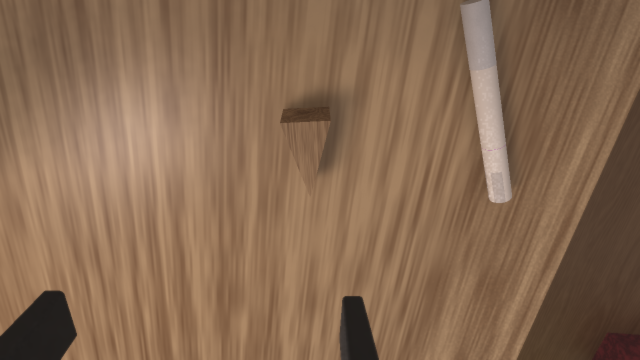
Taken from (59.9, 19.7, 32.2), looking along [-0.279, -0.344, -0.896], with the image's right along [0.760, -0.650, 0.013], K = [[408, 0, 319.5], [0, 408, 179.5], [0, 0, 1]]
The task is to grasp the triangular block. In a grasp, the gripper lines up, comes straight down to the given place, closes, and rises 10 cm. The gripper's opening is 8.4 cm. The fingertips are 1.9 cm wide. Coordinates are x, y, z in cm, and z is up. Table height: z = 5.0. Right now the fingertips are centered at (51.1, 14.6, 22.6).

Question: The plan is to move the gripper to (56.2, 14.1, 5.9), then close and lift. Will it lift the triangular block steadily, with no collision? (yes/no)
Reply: no

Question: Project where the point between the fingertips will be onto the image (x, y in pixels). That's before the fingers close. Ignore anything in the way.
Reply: (327, 92)

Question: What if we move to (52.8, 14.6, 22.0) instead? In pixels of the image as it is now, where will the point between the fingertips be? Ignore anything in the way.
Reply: (247, 276)

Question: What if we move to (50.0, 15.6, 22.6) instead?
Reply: (161, 316)
